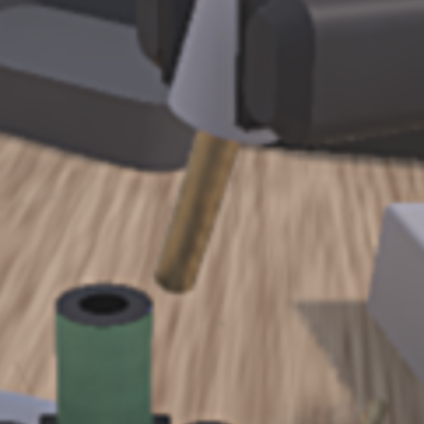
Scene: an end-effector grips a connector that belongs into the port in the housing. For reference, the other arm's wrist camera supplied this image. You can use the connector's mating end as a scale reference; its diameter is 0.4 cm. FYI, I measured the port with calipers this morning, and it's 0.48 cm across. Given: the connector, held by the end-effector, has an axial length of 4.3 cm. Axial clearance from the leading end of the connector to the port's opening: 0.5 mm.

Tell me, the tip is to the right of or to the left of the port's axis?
Right
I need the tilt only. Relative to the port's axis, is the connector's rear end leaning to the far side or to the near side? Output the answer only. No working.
Near side
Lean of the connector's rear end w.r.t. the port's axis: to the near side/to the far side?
Near side
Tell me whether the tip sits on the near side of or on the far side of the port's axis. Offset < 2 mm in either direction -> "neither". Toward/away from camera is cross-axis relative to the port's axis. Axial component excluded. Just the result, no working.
Far side
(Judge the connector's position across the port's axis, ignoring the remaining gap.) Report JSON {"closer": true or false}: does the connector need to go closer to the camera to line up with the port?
{"closer": true}
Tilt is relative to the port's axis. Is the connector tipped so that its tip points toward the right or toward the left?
Its tip points toward the left.
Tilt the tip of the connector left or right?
Right
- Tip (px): (172, 286)
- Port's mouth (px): (103, 304)
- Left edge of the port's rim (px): (77, 304)
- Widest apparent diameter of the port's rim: 52 px
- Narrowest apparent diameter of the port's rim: 23 px
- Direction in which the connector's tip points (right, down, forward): [-0.24, 0.88, 0.41]
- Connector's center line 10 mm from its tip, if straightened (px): (173, 186)
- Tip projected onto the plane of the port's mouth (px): (172, 291)
